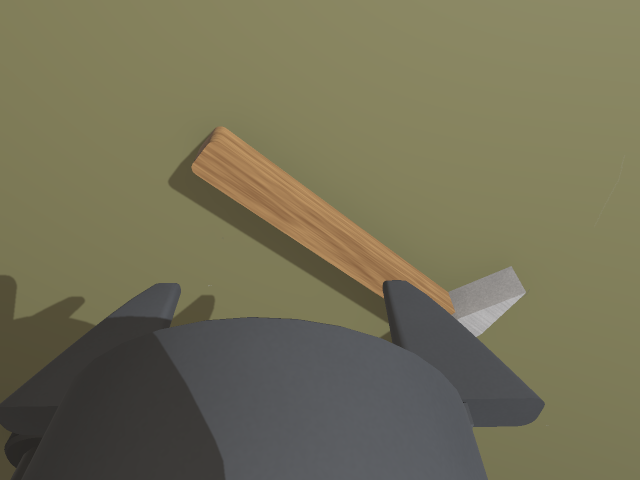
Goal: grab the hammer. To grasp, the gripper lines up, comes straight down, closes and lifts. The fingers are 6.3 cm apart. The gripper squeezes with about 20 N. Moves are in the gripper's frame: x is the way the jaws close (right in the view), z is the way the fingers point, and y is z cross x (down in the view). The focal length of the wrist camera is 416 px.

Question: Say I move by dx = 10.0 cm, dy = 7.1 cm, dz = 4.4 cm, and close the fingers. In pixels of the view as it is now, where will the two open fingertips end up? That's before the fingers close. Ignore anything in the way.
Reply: (431, 324) and (555, 323)

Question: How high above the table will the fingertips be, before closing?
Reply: 3.4 cm

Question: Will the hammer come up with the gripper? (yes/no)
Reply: no

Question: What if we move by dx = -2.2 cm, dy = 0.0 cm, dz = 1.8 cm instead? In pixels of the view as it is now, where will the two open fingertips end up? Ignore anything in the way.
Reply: (128, 252) and (311, 250)

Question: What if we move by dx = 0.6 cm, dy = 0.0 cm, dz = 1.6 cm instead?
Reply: (210, 254) and (394, 252)

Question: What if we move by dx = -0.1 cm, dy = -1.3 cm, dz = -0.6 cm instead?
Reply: (160, 271) and (384, 268)

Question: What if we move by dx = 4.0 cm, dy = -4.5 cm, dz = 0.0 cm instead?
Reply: (307, 155) and (562, 153)

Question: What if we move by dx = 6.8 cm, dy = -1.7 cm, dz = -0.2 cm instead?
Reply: (406, 247) and (625, 244)

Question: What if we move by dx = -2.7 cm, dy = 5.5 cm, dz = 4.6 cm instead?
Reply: (170, 302) and (301, 300)

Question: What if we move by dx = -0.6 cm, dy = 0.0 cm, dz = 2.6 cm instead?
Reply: (180, 237) and (355, 235)

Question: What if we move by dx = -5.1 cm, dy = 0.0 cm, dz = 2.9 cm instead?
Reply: (59, 232) and (233, 230)
